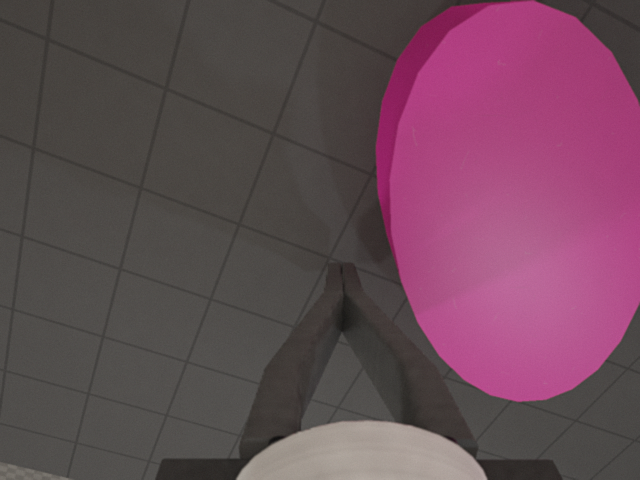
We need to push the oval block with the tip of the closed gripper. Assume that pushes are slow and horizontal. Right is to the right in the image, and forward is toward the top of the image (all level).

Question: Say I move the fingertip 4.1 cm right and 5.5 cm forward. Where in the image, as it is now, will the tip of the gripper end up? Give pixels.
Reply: (464, 150)

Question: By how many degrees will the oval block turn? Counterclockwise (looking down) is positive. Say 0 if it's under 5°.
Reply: -34
